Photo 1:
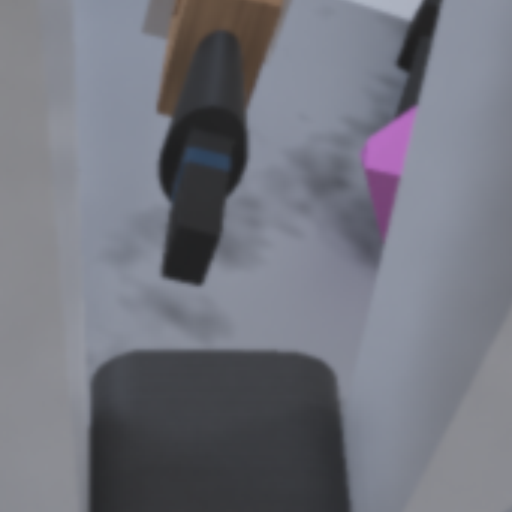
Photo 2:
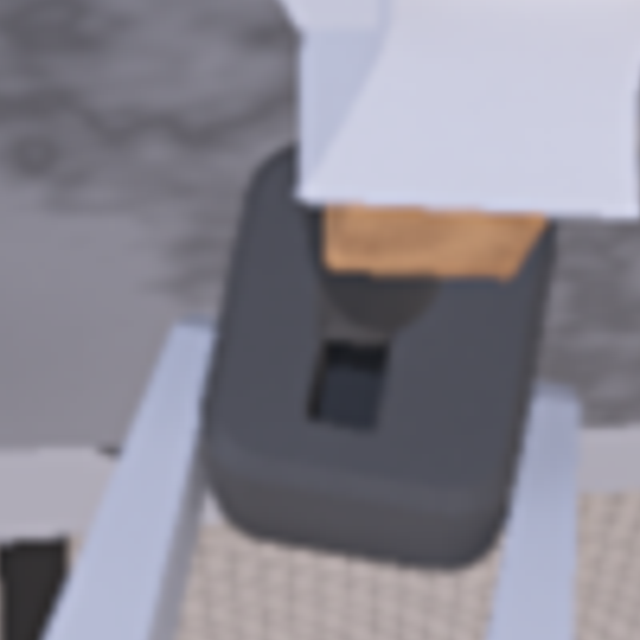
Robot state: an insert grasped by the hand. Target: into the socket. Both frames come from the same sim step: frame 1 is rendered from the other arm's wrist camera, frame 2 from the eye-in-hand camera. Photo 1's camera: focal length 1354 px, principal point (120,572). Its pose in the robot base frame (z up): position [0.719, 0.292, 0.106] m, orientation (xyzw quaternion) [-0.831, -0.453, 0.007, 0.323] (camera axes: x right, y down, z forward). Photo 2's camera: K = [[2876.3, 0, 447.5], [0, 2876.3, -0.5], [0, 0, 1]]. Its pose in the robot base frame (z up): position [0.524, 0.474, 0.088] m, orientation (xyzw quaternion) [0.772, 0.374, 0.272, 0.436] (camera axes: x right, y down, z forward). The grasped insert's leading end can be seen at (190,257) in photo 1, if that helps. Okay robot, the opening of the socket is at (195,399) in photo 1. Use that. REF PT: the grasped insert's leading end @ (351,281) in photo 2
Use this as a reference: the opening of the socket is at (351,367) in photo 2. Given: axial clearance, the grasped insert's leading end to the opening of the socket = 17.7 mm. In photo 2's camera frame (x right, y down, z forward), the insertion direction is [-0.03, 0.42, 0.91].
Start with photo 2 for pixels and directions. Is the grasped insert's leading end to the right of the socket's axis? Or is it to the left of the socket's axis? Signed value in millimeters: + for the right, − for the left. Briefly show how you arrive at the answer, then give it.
Tip at (351,281), socket at (351,367)
Gap along the axis ≈ 17.7 mm
Pushed straight in, it lands at (350,367)
Its miss has a component of 0.3 px to the left
Scale that way ≈ 14.82 px/mm
Offset = 0.3 / 14.82 = 0.0 mm
Answer: 0.0
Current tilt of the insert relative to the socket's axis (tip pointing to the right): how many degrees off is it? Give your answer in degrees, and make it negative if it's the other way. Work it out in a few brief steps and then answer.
Tip at (351,281)
30 mm back along its center line: (425,108)
If it were straight, that would be at (354,94)
The difference has a component of 71.1 px to the right
At about 19.06 px/mm, that's 71.1 / 19.06 = 3.7 mm
Its rear end leans asin(3.7 / 30) = 7° that way, so its tip points to the left
Answer: -7
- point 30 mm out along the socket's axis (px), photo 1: (186,168)
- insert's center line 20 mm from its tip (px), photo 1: (208,119)
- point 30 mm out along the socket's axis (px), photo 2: (353,211)
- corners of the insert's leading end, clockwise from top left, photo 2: (316,219), (388,223), (387,344), (314,340)
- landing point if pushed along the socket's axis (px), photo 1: (195,399)
